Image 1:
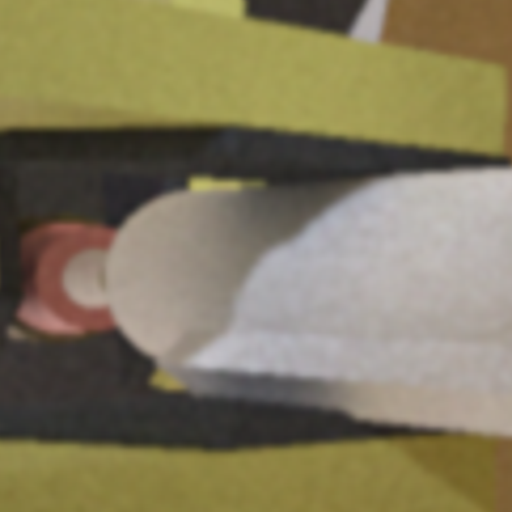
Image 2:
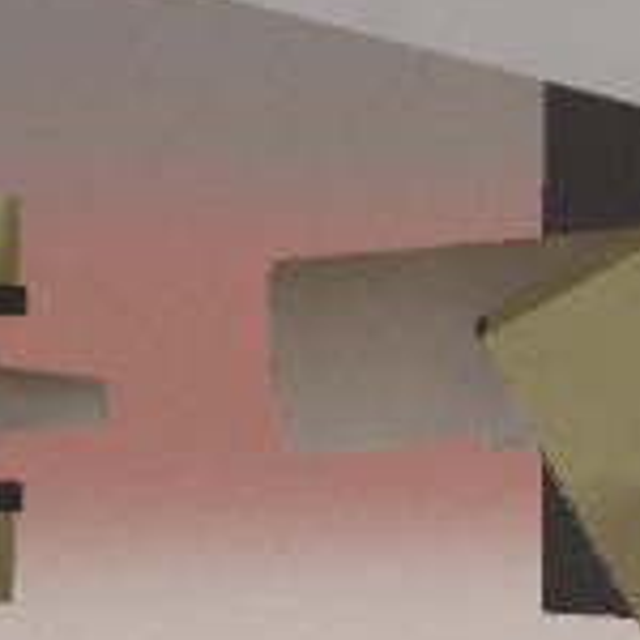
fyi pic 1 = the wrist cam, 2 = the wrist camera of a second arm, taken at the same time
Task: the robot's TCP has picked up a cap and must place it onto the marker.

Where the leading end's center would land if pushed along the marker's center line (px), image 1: (159,278)
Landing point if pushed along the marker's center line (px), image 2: (105,356)

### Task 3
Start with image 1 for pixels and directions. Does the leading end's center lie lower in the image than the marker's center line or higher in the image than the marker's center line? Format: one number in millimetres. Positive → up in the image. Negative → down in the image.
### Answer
0
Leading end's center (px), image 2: (280,359)

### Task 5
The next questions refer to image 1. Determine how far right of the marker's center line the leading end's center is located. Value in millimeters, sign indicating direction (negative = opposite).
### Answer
2

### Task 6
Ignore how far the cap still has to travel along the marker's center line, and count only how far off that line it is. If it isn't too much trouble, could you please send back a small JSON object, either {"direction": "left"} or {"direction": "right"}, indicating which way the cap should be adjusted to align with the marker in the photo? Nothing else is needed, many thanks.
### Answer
{"direction": "left"}
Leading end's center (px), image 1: (198,278)
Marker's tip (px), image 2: (104,401)
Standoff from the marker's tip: 9 mm
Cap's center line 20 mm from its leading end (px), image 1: (343,279)
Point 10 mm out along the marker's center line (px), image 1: (158,279)
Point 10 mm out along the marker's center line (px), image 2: (295,403)

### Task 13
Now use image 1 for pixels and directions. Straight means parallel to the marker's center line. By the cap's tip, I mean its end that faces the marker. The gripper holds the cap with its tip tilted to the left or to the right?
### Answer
The tip is tilted to the left.

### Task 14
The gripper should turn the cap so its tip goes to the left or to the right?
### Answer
So the tip goes to the right.
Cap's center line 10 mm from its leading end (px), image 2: (466,341)
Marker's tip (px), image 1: (118,278)
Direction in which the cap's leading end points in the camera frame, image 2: [-0.99, 0.10, -0.13]
